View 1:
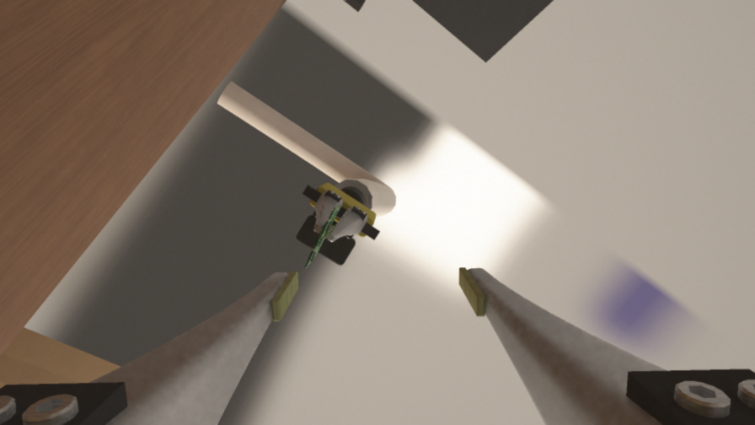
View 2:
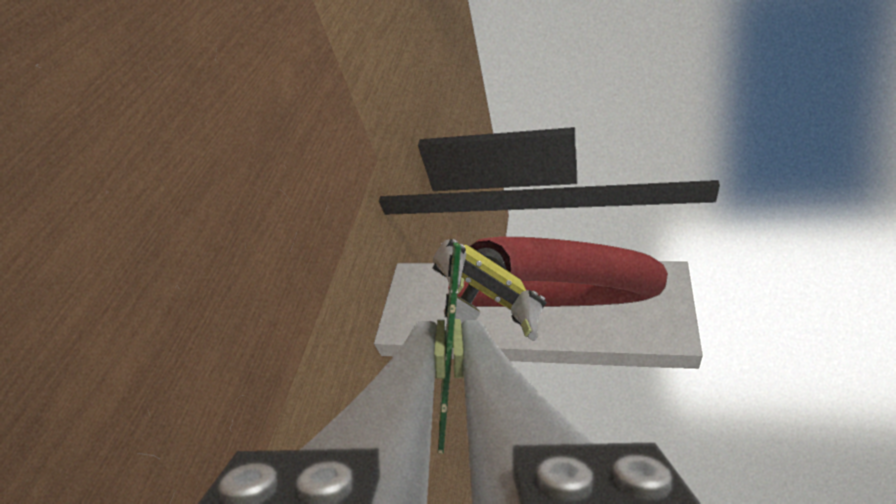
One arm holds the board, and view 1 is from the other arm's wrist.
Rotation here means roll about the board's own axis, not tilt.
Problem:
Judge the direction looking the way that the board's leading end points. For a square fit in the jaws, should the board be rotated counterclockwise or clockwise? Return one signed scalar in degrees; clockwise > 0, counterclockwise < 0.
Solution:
-6
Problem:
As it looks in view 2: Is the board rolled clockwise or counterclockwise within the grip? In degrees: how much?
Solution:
clockwise, 6°
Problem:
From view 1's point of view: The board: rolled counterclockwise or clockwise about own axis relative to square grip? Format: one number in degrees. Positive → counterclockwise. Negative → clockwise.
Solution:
+6
